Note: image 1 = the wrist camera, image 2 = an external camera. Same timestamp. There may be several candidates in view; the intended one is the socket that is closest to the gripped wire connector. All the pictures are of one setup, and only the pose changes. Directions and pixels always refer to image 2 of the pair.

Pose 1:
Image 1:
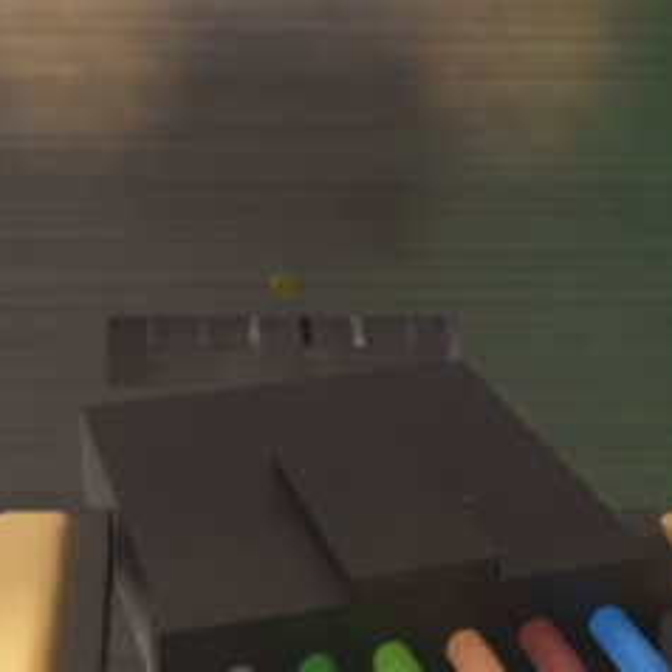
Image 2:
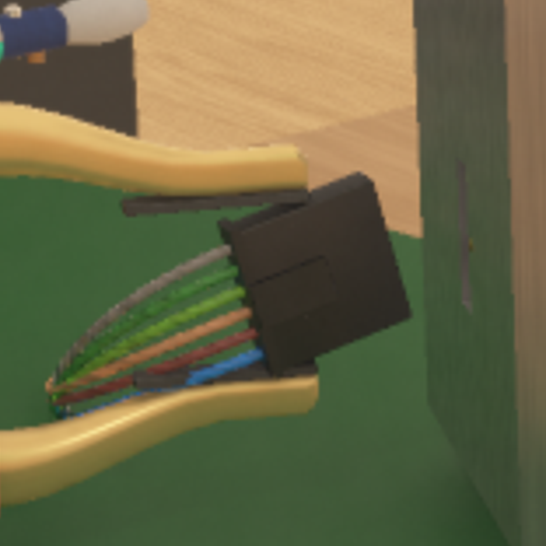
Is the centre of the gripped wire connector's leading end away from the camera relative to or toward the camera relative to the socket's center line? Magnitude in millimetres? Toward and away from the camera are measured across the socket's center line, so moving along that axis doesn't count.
Toward, 4.6 mm
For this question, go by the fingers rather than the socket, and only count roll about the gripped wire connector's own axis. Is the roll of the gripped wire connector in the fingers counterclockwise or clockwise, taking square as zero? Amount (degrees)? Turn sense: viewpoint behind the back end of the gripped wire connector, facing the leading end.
Counterclockwise, 1 degree
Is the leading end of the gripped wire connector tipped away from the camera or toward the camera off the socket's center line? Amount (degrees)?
Away, 6 degrees
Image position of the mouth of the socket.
(463, 234)
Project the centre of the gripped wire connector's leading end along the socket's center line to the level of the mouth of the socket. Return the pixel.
(469, 237)
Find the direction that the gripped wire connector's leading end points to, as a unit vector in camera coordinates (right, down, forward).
[0.92, -0.34, 0.18]

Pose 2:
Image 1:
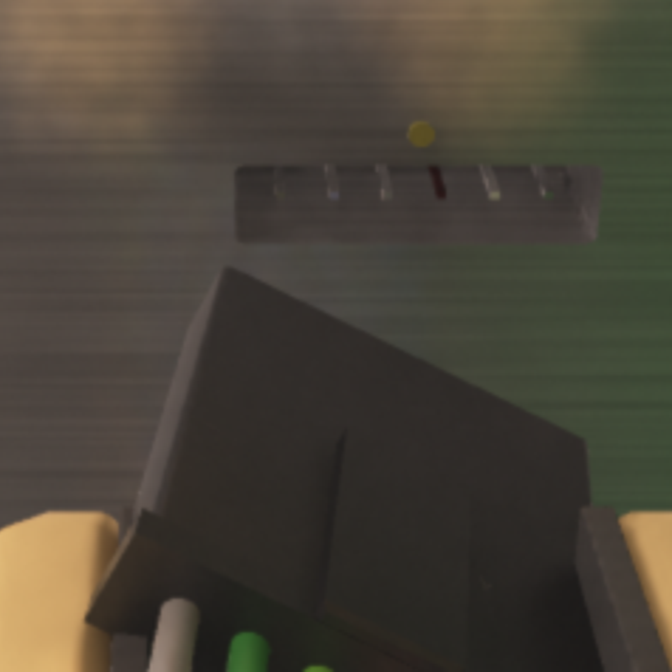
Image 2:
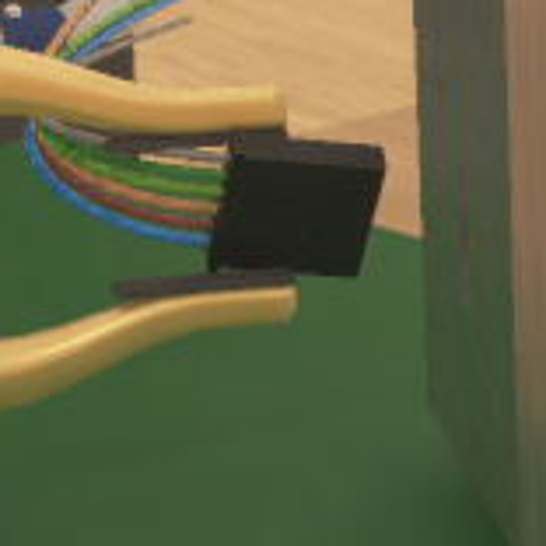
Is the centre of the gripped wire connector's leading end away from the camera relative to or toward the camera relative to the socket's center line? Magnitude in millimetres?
Away, 3.5 mm
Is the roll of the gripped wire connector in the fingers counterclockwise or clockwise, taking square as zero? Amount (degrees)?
Clockwise, 24 degrees
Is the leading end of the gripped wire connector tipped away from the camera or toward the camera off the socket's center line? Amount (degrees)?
Away, 3 degrees
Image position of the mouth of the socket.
(463, 234)
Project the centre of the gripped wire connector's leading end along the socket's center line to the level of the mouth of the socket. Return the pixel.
(456, 205)
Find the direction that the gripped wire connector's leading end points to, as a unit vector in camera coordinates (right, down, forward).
[0.99, 0.09, 0.06]
